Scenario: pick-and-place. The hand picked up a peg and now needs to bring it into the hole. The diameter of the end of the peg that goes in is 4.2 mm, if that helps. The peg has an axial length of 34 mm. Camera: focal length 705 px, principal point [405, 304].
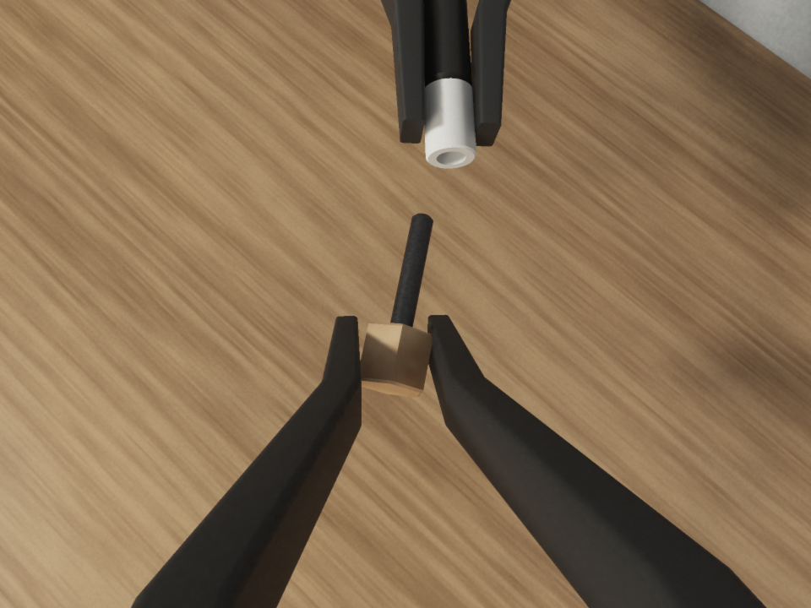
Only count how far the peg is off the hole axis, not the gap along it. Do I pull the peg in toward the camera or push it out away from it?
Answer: Pull it in toward the camera, 1 mm.
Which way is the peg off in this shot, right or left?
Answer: It's off to the left.
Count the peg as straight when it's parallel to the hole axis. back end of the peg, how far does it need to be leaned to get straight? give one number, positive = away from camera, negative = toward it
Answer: +2°
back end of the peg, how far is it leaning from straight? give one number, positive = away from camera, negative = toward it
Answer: -2°
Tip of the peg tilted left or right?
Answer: Right
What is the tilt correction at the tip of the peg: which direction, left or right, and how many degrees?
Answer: Left, 13°
